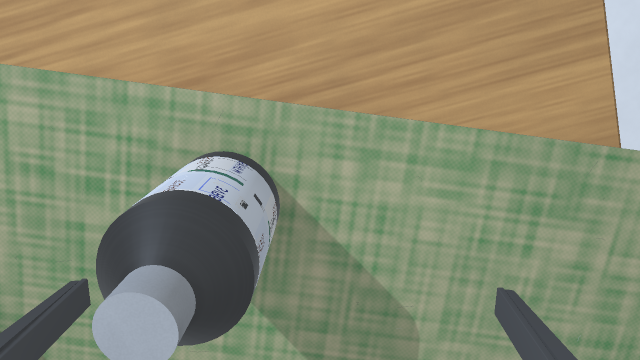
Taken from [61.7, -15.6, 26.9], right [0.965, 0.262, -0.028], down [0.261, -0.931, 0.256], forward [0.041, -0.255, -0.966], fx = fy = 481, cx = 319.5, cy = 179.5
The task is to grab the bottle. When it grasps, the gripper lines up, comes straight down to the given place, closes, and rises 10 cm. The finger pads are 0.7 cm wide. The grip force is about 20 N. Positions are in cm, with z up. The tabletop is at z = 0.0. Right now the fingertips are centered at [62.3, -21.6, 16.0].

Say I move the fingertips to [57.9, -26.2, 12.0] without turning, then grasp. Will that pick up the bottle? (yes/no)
yes

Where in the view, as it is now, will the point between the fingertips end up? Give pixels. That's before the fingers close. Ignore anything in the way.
[148, 323]

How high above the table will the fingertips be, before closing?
12.0 cm

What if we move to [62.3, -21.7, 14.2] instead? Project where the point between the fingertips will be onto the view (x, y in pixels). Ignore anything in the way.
[295, 266]
